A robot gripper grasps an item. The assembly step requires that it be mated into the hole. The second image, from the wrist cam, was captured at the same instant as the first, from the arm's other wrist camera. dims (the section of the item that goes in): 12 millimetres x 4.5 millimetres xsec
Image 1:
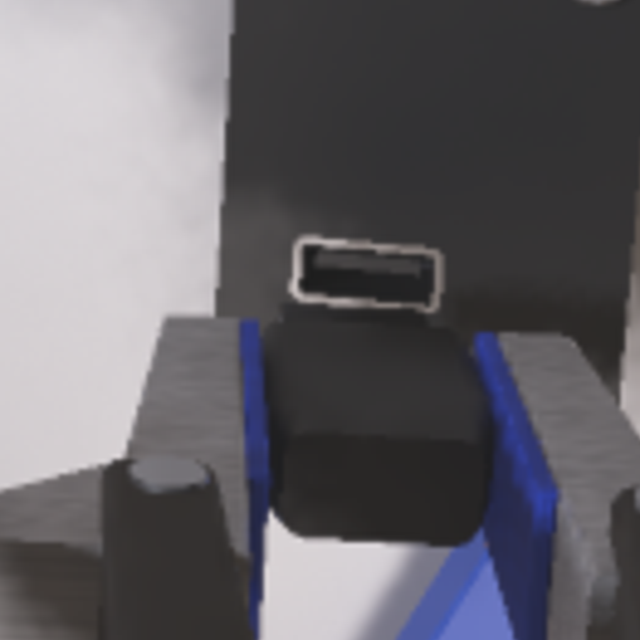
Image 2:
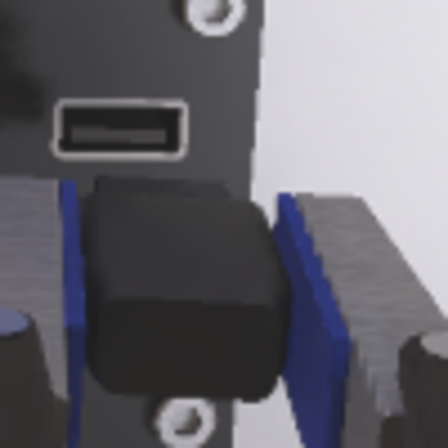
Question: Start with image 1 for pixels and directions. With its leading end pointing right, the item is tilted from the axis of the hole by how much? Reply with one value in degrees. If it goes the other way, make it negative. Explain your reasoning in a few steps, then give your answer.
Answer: Leading end at (350, 330)
30 mm back along its center line: (377, 463)
If it were straight, that would be at (317, 462)
The difference has a component of 58.1 px right
At about 14.35 px/mm, that's 58.1 / 14.35 = 4.0 mm
Its rear end leans asin(4.0 / 30) = 8° that way, so its leading end points left
=> -8
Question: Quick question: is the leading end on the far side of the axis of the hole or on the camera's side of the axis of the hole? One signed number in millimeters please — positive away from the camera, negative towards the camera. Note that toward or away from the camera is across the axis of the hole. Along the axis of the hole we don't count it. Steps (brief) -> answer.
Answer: Image 1: leading end at (350, 330), hole at (366, 275)
Image 2: leading end at (159, 201), hole at (120, 129)
Let g be the gap along the axis, d the offset away from image 1's camera, and s the offset to the right in image 1
s ≈ -0.2 mm
In image 1 it looks 4.8 mm out along the axis: 0.29 g + 0.96 d = 4.8
In image 2 it looks 7.4 mm out along the axis: 0.33 g - 0.66 d - 0.67 s = 7.4
Solving: g = 20.0 mm, d = -1.0 mm
=> -1.0
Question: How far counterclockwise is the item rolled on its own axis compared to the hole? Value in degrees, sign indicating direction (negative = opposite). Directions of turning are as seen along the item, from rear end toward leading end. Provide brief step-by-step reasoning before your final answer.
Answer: Across its leading end, its midline runs from (278, 326) to (423, 334)
Matched to the hole, that would run from (278, 326) to (423, 334)
So it's rolled about 0°
=> 0
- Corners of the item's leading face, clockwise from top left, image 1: (280, 300), (424, 308), (421, 360), (277, 352)
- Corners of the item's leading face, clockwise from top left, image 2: (95, 174), (227, 181), (224, 229), (92, 221)
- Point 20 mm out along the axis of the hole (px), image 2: (161, 190)
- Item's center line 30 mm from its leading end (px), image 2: (184, 325)
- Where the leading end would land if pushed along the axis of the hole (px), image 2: (120, 139)
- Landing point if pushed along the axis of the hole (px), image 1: (367, 263)
